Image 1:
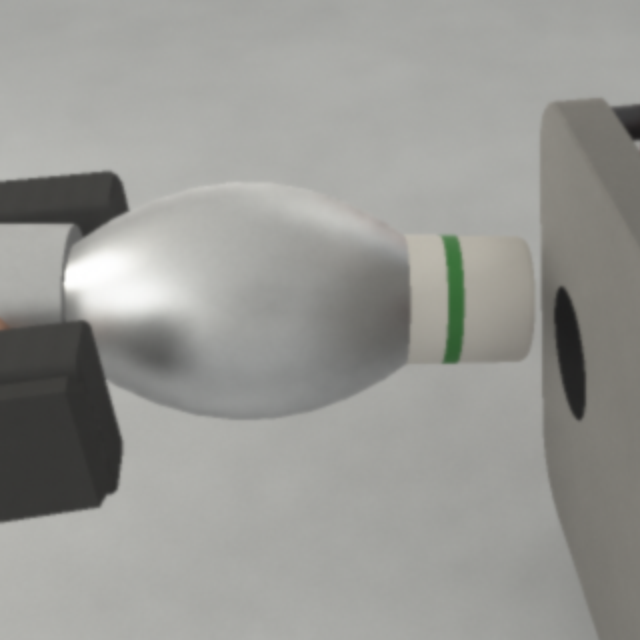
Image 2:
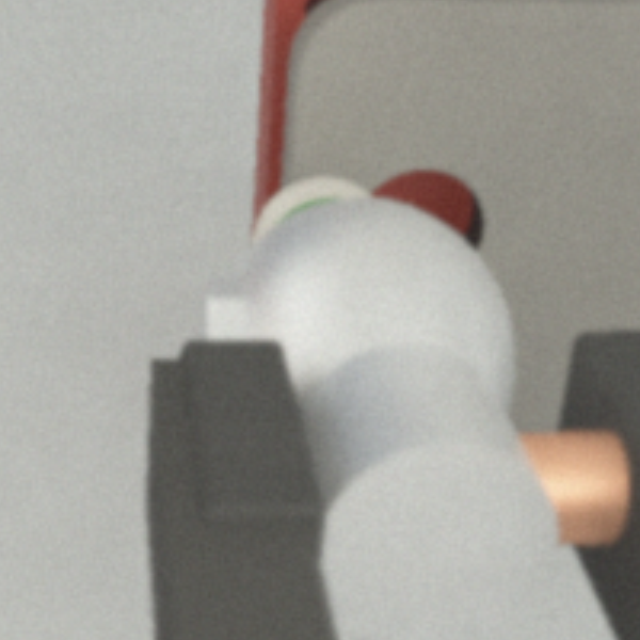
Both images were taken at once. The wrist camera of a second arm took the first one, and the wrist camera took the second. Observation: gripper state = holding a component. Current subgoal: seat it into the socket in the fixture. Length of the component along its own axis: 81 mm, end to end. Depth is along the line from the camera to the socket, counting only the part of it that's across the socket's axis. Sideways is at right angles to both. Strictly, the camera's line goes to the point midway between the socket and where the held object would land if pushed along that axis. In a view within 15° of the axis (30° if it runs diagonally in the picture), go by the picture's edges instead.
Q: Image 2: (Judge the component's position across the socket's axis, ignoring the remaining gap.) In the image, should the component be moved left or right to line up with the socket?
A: Right

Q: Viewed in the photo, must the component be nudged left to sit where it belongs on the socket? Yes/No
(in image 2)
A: No

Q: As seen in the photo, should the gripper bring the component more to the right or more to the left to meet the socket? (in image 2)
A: It should bring it more to the right.

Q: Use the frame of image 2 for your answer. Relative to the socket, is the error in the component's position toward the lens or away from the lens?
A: Toward the lens

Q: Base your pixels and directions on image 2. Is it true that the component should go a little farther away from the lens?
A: Yes

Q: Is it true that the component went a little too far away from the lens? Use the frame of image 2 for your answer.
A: No

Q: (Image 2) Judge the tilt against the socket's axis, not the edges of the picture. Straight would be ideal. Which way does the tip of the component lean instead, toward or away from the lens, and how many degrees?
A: Away from the lens, 7.0°
